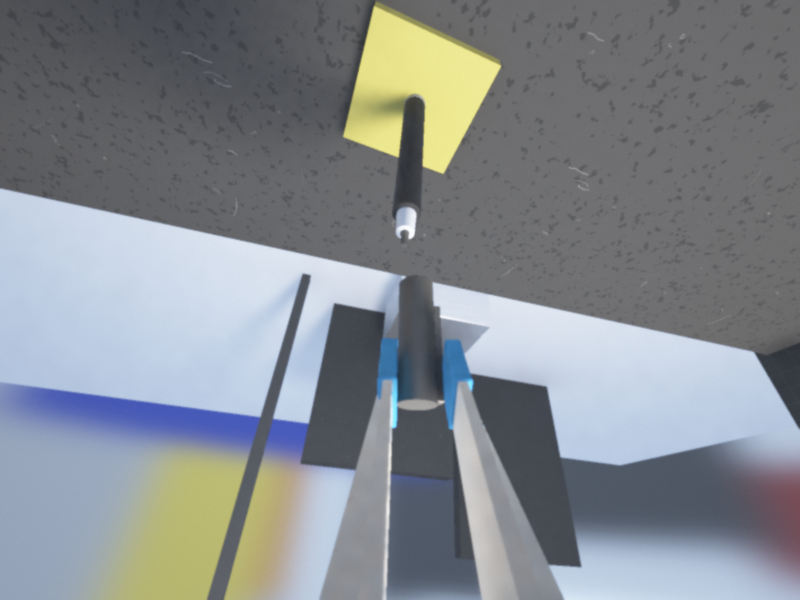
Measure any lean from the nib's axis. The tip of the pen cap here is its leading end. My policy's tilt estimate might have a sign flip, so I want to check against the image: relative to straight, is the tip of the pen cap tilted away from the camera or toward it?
The tip is tilted toward the camera.

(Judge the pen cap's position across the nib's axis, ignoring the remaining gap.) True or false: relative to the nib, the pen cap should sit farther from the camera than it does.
False

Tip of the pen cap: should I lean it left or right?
Right.

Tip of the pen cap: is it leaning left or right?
Left.

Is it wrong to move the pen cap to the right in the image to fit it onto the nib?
Yes
